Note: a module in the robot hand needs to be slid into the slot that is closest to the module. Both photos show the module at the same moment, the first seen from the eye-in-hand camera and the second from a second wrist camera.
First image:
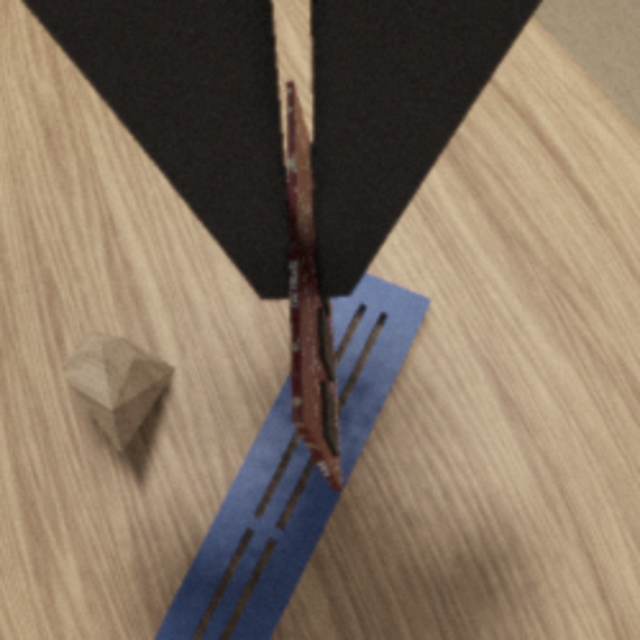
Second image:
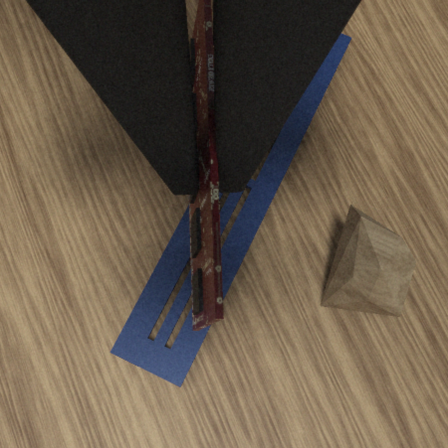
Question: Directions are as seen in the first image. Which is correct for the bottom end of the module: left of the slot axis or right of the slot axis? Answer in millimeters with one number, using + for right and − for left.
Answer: -0.2
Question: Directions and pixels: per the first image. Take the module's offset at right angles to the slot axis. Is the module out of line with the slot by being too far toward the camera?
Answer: No
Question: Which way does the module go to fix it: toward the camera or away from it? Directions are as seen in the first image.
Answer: Toward the camera, 2.0 mm.
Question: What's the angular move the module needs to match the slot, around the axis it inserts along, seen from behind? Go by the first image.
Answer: 28 degrees clockwise
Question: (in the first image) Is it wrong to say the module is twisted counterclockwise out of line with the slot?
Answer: No
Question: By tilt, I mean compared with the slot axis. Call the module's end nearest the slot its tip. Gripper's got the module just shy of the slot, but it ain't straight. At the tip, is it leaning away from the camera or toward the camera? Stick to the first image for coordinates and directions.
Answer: Toward
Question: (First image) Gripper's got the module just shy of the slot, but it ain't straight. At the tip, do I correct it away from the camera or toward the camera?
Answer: Away
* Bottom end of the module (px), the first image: (329, 323)
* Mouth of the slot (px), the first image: (335, 415)
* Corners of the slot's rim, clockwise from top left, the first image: (380, 312), (388, 316), (284, 528), (276, 524)
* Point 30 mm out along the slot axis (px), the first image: (333, 378)
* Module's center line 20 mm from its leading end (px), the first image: (310, 266)
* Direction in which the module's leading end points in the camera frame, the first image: [0.20, 0.35, 0.91]
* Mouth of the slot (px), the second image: (193, 256)
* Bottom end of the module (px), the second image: (191, 198)
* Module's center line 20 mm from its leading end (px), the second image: (202, 169)
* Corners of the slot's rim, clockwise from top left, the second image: (229, 179), (235, 181), (154, 339), (148, 336)
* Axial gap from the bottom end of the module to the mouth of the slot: 56.6 mm
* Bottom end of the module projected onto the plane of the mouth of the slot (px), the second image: (194, 261)
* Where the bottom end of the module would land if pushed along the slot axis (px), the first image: (334, 408)
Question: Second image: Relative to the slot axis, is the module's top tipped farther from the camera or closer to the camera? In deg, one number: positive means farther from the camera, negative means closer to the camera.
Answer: -6
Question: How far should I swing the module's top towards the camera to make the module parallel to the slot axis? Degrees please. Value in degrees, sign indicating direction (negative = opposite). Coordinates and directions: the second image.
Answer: -6
